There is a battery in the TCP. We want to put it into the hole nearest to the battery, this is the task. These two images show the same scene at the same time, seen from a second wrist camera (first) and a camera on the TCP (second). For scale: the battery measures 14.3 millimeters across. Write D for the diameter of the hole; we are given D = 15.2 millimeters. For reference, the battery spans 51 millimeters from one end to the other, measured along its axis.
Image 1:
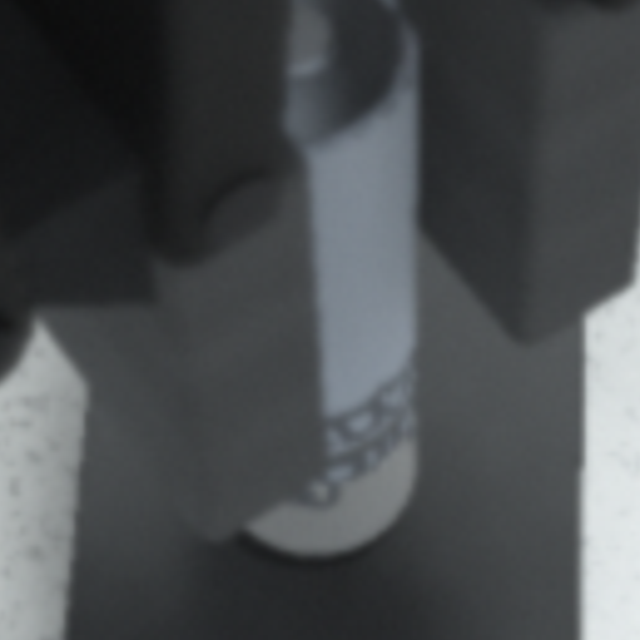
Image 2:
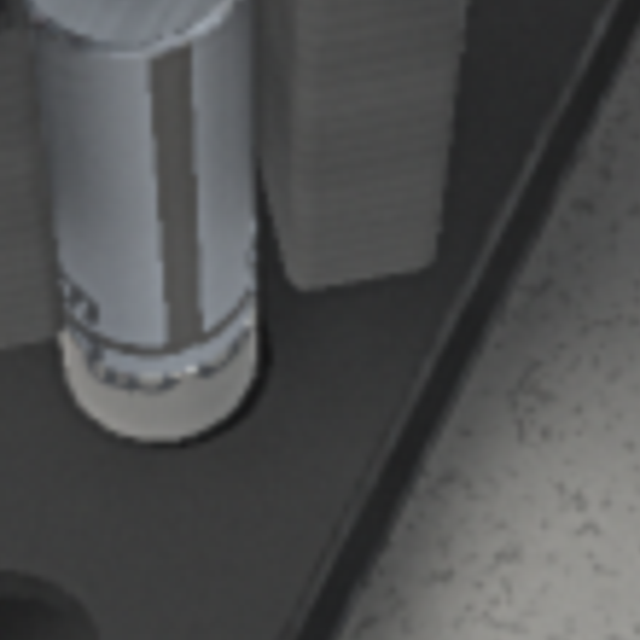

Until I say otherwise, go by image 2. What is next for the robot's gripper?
Move the battery 0.8 mm to the right. Then guide it straight in.
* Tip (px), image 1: (317, 470)
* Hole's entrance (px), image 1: (308, 476)
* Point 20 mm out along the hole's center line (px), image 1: (297, 336)
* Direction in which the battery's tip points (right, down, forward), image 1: [0.07, 0.42, 0.91]
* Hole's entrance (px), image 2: (170, 357)
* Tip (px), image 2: (159, 357)
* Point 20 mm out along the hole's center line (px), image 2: (163, 218)
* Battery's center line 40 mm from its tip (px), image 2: (136, 49)
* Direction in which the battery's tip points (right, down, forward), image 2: [0.08, 0.41, 0.91]
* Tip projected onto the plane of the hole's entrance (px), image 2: (160, 358)
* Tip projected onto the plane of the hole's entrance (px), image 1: (318, 472)
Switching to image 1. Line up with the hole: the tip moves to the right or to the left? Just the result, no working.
Left
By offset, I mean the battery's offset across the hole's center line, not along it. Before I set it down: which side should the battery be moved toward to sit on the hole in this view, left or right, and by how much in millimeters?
Left, 0.7 millimeters
